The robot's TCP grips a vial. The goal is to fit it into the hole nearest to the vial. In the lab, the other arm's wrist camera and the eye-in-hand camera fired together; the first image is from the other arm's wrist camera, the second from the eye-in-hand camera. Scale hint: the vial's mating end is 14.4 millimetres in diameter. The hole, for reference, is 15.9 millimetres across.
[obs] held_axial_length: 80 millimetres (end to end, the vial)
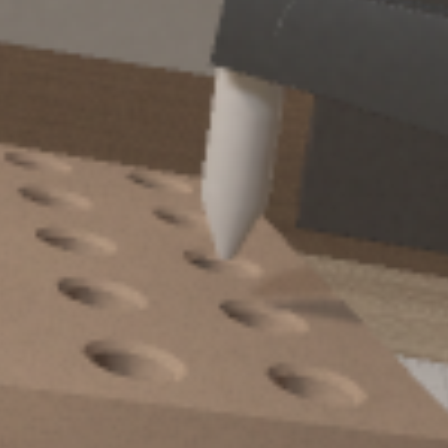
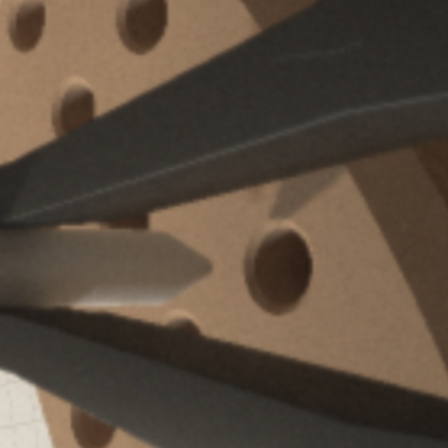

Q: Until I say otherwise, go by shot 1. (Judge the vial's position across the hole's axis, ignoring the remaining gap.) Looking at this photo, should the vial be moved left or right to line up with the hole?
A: It should be moved right.

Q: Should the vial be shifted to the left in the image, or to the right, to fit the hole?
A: It should be shifted to the right.

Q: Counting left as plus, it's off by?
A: 11.0 mm

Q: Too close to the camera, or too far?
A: Too far.

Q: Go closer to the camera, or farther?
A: Closer.

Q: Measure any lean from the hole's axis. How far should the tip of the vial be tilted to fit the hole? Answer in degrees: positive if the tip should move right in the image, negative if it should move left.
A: -6°

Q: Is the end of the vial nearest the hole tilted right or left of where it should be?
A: right
